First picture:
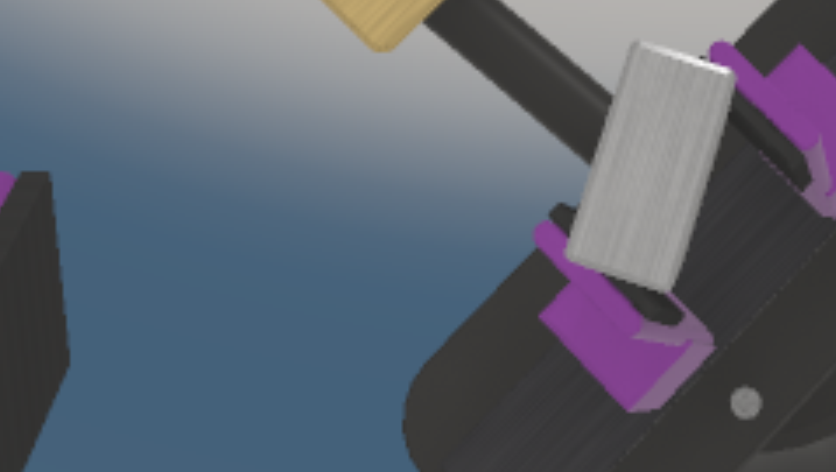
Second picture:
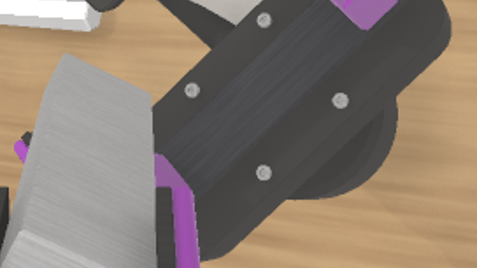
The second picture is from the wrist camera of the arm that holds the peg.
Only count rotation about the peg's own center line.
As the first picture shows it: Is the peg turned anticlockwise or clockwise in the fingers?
anticlockwise

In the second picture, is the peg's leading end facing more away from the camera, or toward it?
away

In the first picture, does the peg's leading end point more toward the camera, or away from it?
toward

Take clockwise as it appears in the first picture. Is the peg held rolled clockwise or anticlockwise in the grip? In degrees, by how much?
anticlockwise, 27°

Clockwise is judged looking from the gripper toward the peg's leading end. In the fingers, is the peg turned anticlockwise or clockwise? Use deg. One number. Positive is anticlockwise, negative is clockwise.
-27
